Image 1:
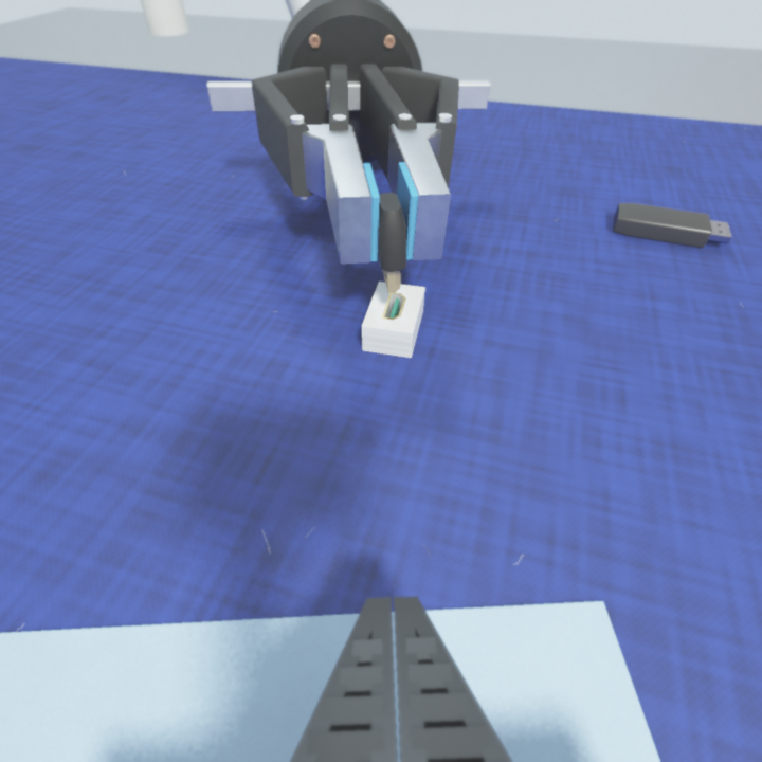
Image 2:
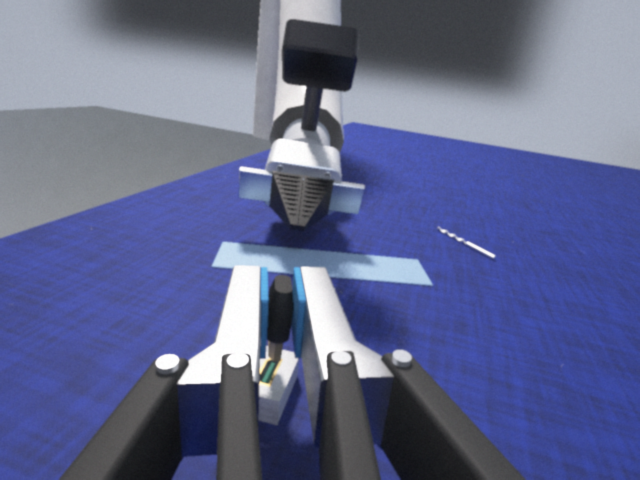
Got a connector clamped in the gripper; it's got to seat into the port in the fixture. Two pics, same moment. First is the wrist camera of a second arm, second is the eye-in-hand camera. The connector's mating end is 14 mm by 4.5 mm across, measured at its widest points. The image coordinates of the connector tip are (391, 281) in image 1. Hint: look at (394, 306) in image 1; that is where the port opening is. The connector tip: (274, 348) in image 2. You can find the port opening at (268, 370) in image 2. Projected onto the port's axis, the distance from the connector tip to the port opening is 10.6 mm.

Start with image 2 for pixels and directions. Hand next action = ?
Tilt the connector's rear end 2 degrees to the left, pivoting on its bottom. Twist it 20 degrees clockwise, as seen from its rear end. Move the connector 1.2 mm to the left. Then push it straight in.
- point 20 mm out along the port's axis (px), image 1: (395, 257)
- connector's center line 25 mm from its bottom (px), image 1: (389, 212)
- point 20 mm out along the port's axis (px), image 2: (272, 327)
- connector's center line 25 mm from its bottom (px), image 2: (282, 291)
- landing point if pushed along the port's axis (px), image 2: (271, 370)
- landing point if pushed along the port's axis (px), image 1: (391, 305)
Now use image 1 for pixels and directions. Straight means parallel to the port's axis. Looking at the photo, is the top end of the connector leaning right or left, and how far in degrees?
Left, 2°
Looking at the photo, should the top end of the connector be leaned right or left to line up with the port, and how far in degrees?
Right, 2°
